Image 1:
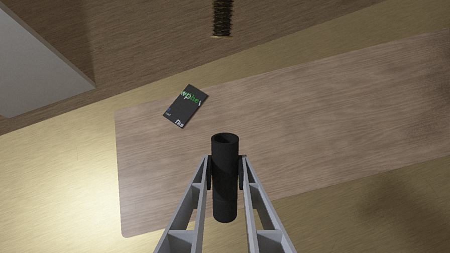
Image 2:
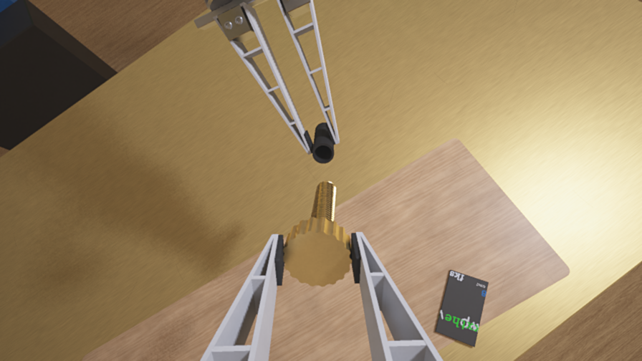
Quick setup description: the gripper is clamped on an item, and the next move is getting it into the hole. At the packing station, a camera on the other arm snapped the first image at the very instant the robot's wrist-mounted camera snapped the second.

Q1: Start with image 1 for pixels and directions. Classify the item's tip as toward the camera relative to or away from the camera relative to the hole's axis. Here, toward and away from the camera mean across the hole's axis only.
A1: Away

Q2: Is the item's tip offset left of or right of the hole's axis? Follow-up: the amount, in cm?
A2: Left, 0.2 cm
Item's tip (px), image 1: (221, 37)
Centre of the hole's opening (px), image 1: (224, 138)
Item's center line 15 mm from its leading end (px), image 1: (223, 3)
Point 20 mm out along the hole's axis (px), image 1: (224, 105)
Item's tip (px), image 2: (326, 189)
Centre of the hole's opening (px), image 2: (323, 153)
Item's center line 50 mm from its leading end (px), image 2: (319, 239)
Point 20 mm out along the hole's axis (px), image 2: (322, 164)
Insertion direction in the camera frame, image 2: [0.02, -0.43, 0.90]
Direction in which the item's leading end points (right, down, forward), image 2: [0.08, -0.43, 0.90]
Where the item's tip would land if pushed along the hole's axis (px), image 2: (326, 155)
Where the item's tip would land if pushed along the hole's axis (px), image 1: (222, 136)

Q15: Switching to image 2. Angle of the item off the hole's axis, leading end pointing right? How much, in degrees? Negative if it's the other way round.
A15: 3

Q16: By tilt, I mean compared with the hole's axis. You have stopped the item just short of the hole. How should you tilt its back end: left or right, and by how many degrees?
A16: Right, 3°
